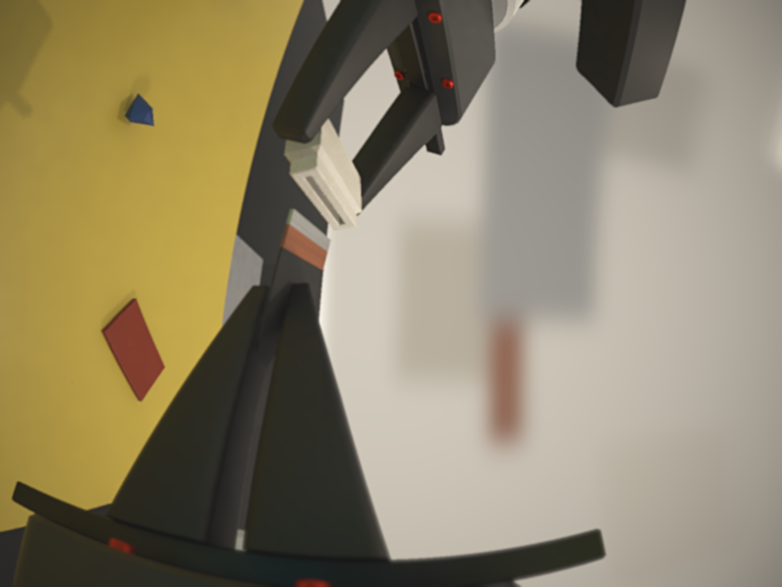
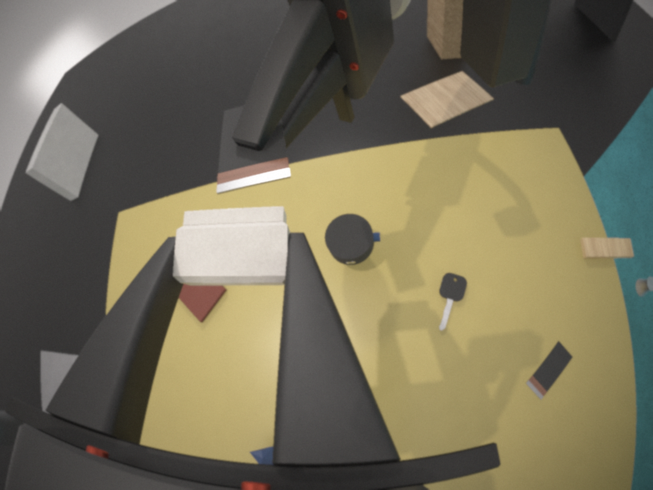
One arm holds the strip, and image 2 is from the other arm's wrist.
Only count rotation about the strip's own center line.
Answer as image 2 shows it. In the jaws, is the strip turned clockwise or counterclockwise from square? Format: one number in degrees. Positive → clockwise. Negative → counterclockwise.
11
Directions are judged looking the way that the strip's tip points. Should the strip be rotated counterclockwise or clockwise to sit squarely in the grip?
Clockwise
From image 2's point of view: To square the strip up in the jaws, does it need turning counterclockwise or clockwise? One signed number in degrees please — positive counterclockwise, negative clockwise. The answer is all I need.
11
